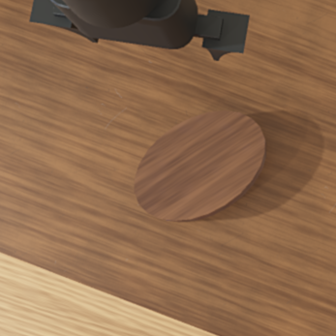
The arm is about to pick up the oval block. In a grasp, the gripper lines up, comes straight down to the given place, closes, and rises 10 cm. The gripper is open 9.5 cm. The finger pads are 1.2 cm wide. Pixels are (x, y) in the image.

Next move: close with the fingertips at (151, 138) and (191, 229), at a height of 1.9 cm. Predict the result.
It's held firmly, and lifts cleanly.
